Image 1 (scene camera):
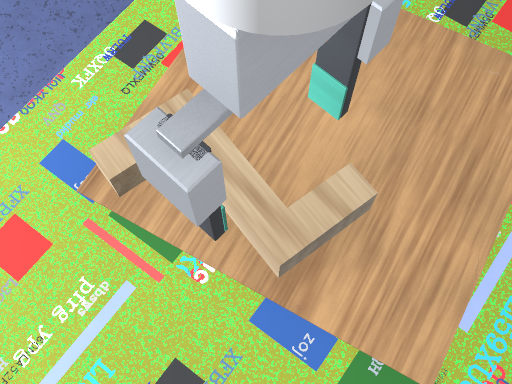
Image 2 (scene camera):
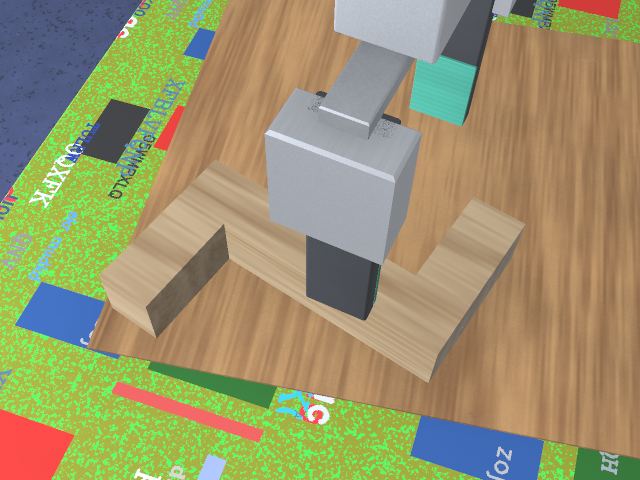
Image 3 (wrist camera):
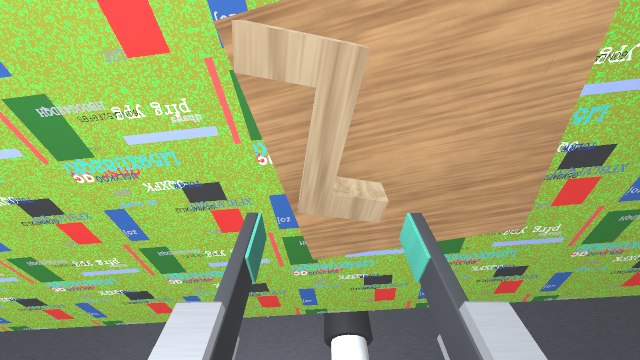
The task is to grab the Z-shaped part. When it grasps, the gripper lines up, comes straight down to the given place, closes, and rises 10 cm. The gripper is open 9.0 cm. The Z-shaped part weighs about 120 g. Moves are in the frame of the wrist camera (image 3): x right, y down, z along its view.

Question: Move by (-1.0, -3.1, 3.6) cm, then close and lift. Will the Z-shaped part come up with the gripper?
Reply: No.

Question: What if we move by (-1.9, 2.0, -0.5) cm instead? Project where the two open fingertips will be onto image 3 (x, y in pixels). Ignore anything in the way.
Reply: (232, 258) and (375, 258)

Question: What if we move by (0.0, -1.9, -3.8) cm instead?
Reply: (244, 202) and (432, 202)

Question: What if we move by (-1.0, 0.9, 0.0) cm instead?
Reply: (249, 239) and (387, 240)

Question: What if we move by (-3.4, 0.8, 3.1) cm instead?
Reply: (230, 227) and (344, 227)

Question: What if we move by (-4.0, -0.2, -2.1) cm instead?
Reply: (181, 229) and (344, 229)

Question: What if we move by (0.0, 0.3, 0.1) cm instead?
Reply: (264, 230) and (402, 230)

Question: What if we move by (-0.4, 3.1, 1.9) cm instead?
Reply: (266, 261) and (388, 262)

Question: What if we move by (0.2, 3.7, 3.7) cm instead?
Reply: (277, 261) and (387, 261)
